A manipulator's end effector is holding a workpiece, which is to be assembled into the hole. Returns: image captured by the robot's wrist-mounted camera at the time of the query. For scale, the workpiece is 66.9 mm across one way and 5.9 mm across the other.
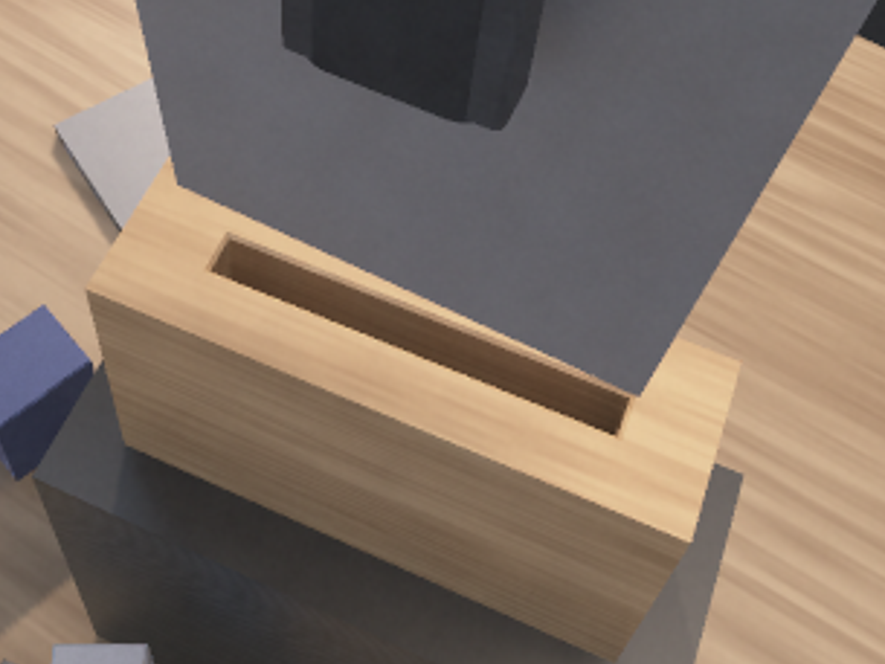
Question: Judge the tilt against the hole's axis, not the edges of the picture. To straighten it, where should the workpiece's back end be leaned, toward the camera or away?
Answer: It should be leaned away from the camera.

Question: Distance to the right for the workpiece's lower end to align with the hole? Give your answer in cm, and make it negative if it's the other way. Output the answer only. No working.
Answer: +0.2

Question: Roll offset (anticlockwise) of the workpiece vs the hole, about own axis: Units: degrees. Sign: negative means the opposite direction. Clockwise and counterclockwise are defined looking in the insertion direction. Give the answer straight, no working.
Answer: -3

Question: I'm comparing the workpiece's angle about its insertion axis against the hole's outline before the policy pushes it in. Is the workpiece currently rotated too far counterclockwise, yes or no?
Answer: No.

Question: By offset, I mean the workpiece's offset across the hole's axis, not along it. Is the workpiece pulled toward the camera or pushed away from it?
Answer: pulled

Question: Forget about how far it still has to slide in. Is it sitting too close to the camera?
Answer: Yes
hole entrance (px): (414, 331)
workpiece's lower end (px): (407, 268)
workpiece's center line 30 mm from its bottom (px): (418, 164)
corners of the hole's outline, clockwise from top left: (228, 236), (631, 396), (618, 435), (209, 269)
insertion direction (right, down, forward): [-0.02, 0.62, 0.78]
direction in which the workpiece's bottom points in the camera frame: [0.00, 0.52, 0.85]
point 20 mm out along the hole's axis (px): (422, 265)
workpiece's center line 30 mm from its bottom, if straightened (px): (422, 136)
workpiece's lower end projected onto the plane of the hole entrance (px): (394, 379)
